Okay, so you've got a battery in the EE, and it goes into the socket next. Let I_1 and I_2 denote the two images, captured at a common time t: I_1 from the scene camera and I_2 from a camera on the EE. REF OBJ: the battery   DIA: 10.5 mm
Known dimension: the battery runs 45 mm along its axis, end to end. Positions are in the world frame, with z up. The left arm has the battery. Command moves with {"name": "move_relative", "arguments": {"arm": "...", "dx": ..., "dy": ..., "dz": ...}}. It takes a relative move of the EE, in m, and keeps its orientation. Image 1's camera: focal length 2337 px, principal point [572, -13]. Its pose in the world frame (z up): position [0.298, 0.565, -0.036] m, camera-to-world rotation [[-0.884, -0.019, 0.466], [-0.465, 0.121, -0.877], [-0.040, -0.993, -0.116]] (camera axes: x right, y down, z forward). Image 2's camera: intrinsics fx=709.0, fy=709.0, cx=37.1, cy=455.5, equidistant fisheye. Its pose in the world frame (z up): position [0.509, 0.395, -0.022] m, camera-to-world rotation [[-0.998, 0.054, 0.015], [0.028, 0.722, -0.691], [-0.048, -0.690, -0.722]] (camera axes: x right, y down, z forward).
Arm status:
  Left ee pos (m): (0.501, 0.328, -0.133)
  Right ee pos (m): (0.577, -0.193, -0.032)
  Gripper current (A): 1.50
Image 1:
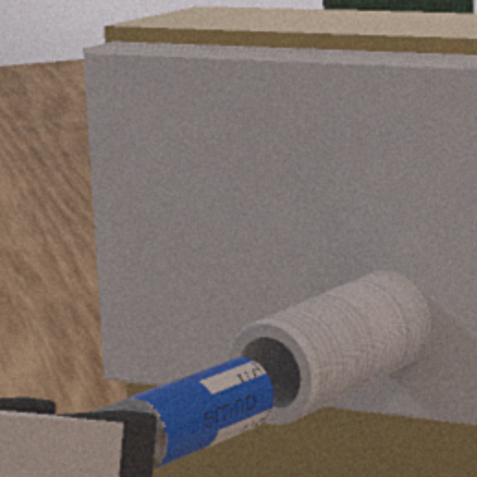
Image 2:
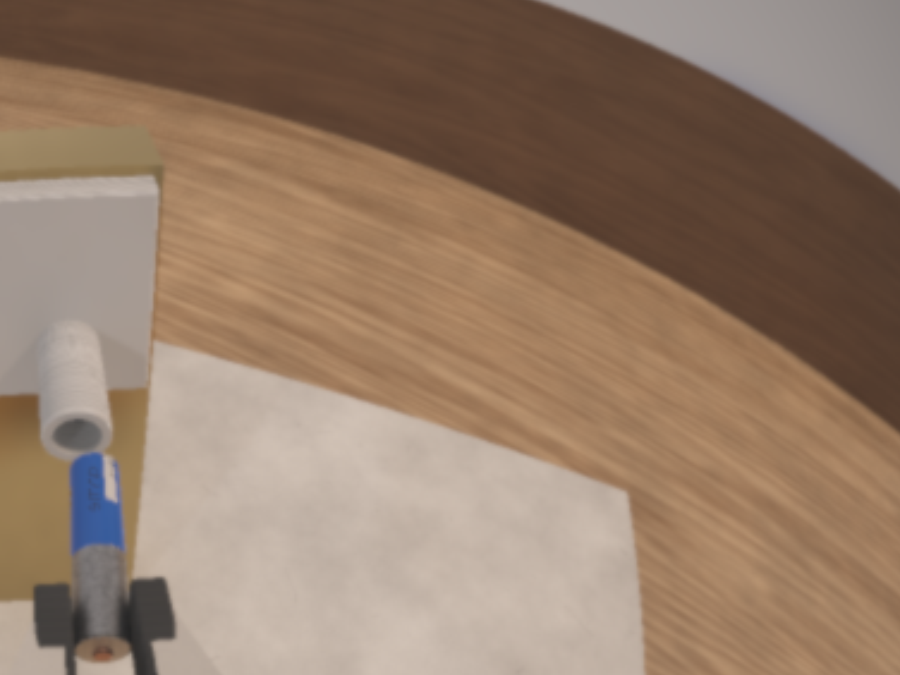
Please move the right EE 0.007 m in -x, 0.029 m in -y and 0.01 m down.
{"name": "move_relative", "arguments": {"arm": "right", "dx": -0.007, "dy": -0.029, "dz": -0.010}}

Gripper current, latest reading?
1.50 A

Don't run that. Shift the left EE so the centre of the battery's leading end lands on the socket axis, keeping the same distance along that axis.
{"name": "move_relative", "arguments": {"arm": "left", "dx": 0.003, "dy": 0.000, "dz": 0.000}}
